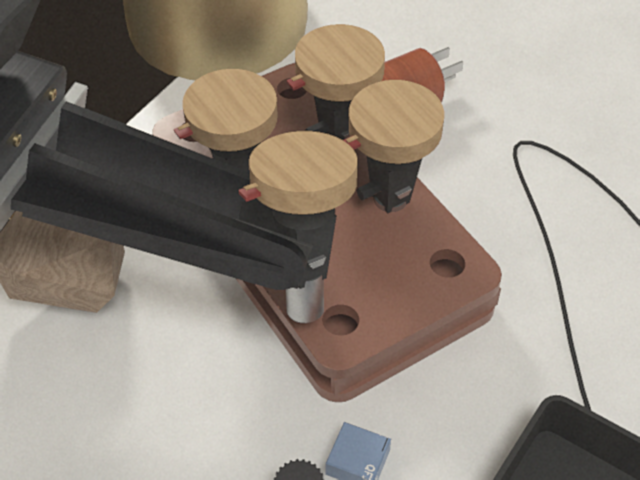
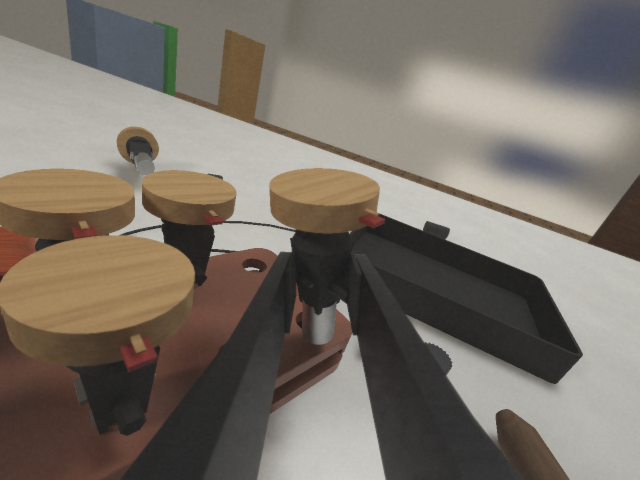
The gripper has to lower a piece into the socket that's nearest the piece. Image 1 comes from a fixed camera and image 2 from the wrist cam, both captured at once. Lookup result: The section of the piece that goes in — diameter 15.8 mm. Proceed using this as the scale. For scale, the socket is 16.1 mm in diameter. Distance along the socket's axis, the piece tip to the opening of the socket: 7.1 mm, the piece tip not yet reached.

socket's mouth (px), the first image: (340, 319)
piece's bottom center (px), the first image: (305, 310)
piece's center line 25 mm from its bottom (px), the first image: (304, 265)
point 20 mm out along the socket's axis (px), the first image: (341, 292)
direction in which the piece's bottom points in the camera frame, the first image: [0.00, 0.78, 0.62]
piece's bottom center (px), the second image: (318, 332)
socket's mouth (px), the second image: (309, 321)
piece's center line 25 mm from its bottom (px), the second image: (319, 292)
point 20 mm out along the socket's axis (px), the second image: (319, 292)
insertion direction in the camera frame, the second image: [-0.26, 0.86, 0.44]
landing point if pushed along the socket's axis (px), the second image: (314, 342)
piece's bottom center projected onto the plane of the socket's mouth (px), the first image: (305, 320)
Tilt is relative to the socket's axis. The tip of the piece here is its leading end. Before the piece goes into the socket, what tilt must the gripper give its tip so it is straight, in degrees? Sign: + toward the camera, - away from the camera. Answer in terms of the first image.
-13°
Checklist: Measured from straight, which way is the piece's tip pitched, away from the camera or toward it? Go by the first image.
The tip is pitched 13° toward the camera.
